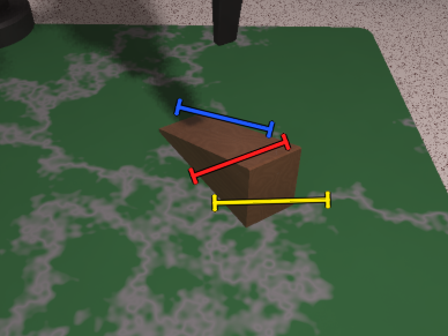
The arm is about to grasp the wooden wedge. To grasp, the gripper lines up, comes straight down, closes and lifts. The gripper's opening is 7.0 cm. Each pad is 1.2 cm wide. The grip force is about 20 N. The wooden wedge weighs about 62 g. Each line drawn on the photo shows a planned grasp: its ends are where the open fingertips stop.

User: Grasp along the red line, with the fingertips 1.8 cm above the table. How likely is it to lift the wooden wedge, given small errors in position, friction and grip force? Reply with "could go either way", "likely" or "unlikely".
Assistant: likely
